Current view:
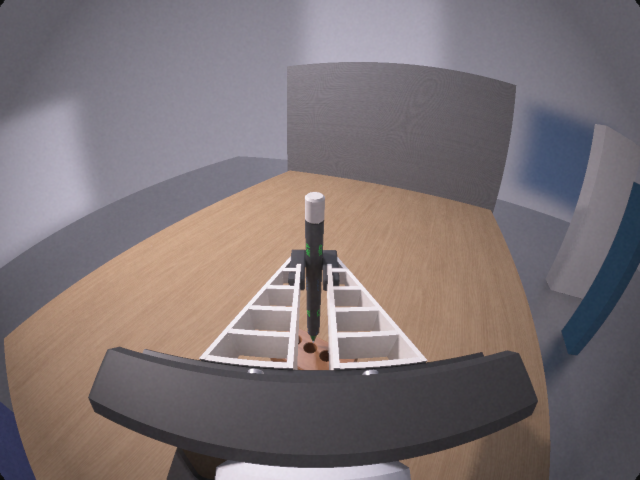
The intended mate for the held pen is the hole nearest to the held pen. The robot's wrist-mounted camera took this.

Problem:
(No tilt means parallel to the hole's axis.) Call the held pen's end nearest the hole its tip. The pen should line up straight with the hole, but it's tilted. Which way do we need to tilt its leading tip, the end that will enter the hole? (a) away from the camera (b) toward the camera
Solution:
b

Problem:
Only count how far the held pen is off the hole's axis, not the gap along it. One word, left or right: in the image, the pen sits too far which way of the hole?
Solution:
right

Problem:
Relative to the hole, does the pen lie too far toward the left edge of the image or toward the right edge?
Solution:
It lies too far toward the right edge.

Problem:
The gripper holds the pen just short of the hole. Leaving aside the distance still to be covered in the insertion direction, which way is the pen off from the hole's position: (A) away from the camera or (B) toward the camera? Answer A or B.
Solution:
A

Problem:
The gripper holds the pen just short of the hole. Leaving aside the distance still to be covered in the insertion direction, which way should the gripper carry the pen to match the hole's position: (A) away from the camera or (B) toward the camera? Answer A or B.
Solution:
B

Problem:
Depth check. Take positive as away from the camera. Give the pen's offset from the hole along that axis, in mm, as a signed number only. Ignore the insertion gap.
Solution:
+2.7
